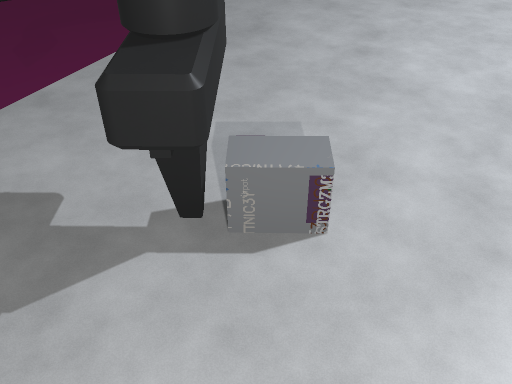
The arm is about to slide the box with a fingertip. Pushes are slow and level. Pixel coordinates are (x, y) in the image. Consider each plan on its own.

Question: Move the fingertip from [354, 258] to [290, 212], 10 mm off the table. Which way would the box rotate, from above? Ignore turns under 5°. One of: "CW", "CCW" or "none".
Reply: CCW

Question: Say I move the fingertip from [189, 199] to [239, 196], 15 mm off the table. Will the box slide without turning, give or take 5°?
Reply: Yes

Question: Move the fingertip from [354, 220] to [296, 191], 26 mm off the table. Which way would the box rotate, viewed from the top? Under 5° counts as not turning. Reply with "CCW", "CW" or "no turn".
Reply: CCW
